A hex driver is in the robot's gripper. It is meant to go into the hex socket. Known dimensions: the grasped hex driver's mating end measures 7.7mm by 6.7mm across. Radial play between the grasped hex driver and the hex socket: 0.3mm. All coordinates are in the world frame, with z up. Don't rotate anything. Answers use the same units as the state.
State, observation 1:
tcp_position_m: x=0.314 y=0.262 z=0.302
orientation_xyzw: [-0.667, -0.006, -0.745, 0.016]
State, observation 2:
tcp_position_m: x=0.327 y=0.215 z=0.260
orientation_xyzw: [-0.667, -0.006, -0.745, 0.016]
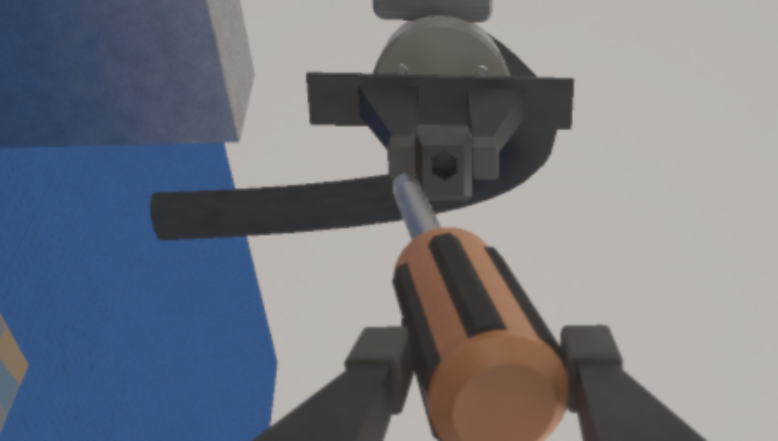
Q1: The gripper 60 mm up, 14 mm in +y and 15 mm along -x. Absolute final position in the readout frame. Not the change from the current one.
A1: x=0.312 y=0.229 z=0.320
